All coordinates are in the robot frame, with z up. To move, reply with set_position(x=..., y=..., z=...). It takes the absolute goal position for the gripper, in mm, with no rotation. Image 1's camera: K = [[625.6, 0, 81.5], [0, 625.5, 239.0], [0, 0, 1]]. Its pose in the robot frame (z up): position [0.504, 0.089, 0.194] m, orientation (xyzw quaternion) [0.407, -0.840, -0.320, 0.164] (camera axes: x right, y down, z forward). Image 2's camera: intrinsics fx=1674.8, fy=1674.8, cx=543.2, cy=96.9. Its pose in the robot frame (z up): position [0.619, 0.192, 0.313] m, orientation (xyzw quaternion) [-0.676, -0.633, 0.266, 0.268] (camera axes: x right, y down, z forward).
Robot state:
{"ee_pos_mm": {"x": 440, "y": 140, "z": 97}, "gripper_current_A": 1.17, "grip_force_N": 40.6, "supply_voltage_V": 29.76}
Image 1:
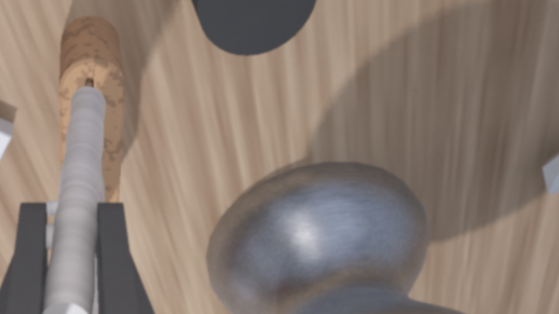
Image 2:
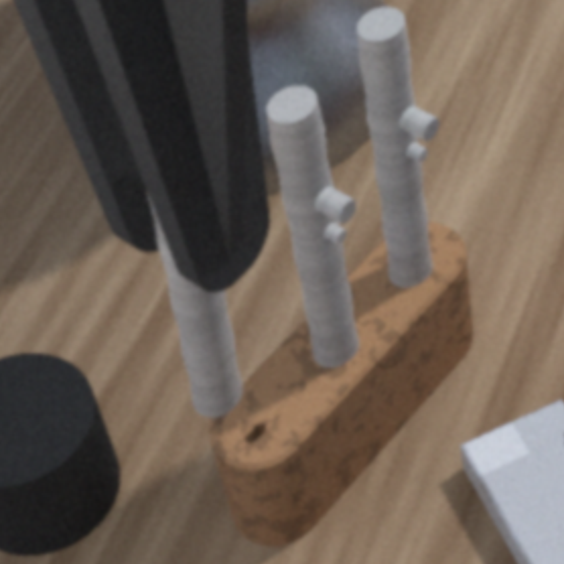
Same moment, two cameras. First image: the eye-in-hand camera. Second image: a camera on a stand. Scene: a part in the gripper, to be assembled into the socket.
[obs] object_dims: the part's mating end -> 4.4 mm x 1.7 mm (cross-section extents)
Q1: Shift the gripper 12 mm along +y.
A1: set_position(x=440, y=152, z=97)
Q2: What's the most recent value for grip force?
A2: 40.6 N
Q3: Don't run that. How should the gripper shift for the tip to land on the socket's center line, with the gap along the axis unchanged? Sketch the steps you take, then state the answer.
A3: Now at {"x": 440, "y": 140, "z": 97}
Move by {"x": -5, "y": 4, "z": 0}
x: 440 - 5 = 435
y: 140 + 4 = 144
z: 97 + 0 = 97
So: set_position(x=435, y=144, z=97)
